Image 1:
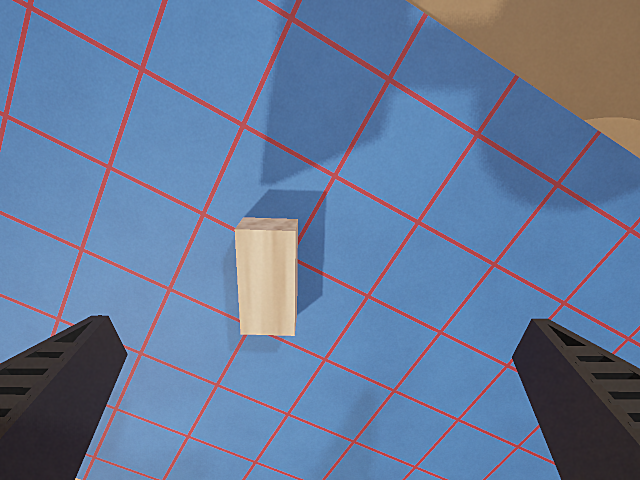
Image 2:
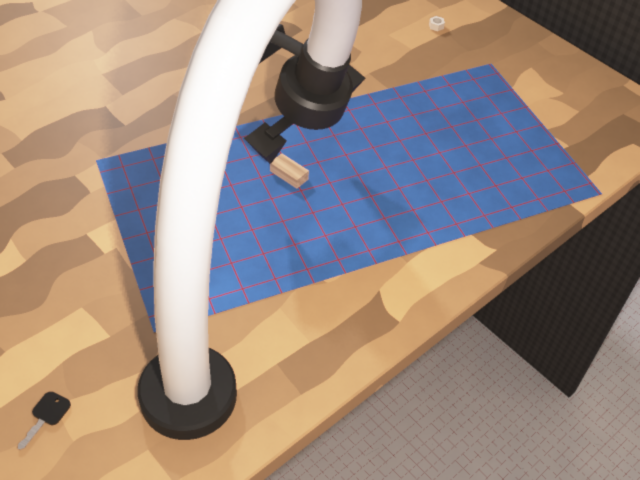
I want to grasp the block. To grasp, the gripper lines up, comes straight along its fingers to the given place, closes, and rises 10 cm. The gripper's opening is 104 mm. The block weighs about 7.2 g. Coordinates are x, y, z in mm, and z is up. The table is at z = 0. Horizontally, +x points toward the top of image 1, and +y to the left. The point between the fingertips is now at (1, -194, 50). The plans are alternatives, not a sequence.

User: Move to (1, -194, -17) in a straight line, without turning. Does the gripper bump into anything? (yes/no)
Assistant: yes

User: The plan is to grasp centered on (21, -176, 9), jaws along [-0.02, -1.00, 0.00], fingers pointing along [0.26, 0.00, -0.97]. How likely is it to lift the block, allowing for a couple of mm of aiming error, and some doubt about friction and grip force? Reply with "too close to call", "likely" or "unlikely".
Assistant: likely

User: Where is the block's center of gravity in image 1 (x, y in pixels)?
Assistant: (269, 276)

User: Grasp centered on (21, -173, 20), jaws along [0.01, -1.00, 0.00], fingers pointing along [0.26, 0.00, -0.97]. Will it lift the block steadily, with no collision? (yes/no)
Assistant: no

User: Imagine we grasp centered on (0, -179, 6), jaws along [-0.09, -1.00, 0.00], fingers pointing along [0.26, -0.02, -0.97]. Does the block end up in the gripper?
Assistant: Yes.

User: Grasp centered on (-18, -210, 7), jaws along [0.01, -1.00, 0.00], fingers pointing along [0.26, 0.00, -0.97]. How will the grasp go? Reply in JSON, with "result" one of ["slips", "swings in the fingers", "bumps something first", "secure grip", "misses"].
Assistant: {"result": "slips"}

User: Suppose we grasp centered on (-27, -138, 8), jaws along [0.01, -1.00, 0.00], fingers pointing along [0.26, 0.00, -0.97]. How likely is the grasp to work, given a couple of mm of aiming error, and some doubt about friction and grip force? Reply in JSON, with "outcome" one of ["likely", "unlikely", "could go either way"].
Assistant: {"outcome": "unlikely"}

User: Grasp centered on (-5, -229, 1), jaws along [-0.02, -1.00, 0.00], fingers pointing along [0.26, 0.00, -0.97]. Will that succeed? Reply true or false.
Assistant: false

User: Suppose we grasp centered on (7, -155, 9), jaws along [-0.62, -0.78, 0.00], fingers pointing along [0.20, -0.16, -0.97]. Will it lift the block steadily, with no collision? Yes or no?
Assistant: Yes
